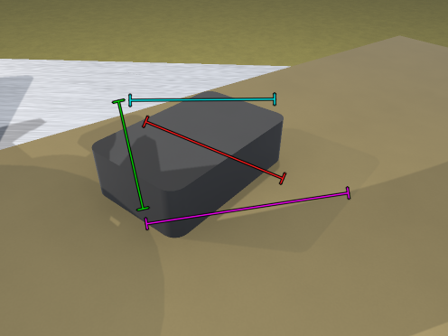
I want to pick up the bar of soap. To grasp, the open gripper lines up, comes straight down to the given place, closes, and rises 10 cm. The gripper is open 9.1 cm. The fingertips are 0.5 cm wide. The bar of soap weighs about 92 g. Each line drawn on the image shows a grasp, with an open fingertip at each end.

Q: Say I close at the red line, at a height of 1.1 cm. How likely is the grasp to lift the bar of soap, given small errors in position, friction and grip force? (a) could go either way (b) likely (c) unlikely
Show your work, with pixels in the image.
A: Open fingertips: (145, 121) and (282, 178)
Way in: clear.
The fingers overlap it by 1.4 cm from their tips.
Width at the pads: 5.4 cm
Once gripped, the pads press on it head-on.
Weight: about 92 g
Center of mass: (195, 152), 0.9 cm horizontally from the middle of where it's gripped
The pads can hold that.
Answer: b
